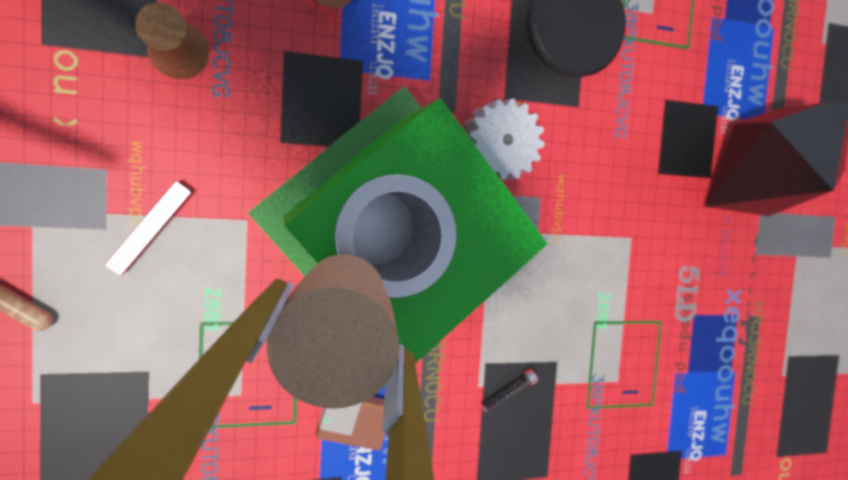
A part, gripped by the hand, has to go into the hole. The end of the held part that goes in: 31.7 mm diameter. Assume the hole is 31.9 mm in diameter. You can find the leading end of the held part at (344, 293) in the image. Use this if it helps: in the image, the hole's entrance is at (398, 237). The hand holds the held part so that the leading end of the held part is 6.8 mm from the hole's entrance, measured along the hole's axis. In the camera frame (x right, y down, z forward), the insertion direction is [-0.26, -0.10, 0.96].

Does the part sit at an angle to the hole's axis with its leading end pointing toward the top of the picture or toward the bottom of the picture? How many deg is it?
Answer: Up, 8.0°

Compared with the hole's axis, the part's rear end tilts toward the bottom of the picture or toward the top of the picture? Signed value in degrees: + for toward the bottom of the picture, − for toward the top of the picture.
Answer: 8.0

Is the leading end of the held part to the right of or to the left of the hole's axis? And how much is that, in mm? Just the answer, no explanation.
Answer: Left, 20 mm

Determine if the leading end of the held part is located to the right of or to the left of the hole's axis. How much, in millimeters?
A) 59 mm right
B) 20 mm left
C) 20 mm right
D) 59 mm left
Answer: B

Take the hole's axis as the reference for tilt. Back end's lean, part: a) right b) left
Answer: b

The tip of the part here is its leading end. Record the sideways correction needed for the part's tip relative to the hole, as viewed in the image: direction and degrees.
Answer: Left, 10.1°

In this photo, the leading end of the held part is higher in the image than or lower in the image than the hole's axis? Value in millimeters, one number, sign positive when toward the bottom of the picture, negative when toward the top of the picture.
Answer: 18

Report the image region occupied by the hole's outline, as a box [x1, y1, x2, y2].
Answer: [353, 191, 441, 281]

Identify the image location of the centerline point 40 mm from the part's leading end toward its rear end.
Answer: (334, 343)

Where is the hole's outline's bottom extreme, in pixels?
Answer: (398, 281)

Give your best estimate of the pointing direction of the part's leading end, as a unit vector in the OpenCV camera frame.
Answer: [-0.08, -0.24, 0.97]

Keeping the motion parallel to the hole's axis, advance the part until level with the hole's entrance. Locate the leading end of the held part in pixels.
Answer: (341, 289)

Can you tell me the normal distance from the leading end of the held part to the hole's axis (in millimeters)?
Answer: 27 mm
